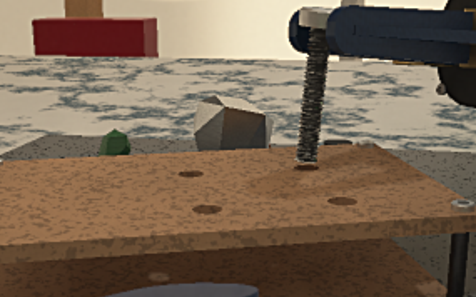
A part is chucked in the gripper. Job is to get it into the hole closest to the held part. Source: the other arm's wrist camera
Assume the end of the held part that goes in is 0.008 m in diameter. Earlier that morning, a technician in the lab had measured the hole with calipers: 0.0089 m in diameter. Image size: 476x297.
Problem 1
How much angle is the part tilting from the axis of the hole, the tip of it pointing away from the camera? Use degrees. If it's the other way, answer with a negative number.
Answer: 1
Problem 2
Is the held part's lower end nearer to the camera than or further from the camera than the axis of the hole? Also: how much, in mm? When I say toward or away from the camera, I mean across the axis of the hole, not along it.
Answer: Hard to tell from this view: probably between 4.0 mm nearer and 6.0 mm further. A closer look or another angle would help.
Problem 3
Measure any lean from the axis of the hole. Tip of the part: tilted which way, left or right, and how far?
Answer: 5° to the left
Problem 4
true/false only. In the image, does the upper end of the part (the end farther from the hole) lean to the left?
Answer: false
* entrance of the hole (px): (306, 167)
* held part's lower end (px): (305, 161)
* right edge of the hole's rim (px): (319, 168)
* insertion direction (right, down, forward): [0.01, 0.95, 0.30]
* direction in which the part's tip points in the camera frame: [-0.07, 0.94, 0.33]
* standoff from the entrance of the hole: 2.4 mm
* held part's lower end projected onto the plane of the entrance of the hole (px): (305, 167)
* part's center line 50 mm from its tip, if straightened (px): (309, 13)
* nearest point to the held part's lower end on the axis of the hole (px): (306, 161)
